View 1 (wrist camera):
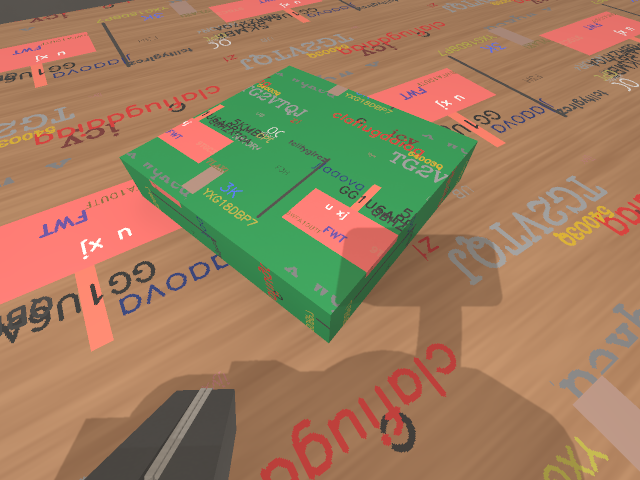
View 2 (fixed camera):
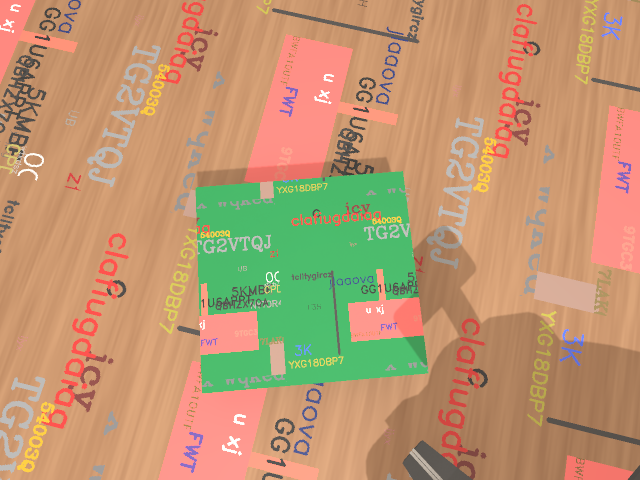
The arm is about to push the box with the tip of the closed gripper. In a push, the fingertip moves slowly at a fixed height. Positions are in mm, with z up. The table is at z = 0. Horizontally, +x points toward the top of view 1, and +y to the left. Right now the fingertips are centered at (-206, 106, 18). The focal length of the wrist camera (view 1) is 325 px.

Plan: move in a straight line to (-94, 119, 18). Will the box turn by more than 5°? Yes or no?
Yes

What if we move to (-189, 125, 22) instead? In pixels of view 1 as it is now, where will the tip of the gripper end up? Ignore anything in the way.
(150, 339)

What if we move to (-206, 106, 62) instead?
(129, 349)

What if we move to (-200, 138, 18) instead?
(96, 382)

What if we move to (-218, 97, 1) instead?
(247, 468)

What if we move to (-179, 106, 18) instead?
(226, 310)

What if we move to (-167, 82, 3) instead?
(306, 299)
